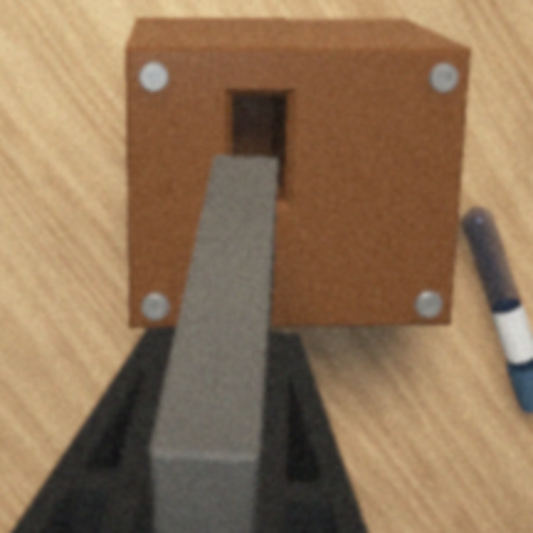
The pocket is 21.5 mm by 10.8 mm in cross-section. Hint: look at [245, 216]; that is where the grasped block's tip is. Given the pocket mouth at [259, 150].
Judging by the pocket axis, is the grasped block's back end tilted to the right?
no
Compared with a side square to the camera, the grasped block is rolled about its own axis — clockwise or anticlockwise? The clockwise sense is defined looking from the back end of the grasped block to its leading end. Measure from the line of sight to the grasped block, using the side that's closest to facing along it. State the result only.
anticlockwise
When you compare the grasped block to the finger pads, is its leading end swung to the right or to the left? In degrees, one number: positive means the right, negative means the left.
0
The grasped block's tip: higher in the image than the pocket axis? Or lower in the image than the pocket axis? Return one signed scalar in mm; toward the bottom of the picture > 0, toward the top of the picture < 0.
0
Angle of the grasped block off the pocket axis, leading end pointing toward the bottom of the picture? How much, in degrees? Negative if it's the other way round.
-9
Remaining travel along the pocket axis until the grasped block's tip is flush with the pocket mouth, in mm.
Unclear from nearly end-on: about 27 to 47 mm. A look from the side would settle it.
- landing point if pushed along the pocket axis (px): [230, 150]
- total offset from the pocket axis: 6 mm
